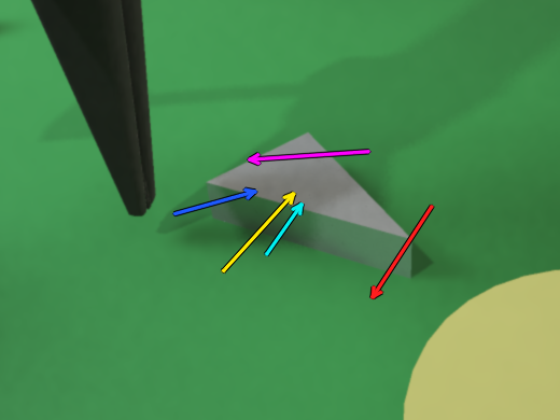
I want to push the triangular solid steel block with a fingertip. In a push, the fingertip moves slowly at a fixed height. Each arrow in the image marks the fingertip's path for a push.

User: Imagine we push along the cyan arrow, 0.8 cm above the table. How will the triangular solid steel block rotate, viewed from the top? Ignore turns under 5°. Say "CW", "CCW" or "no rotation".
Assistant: no rotation
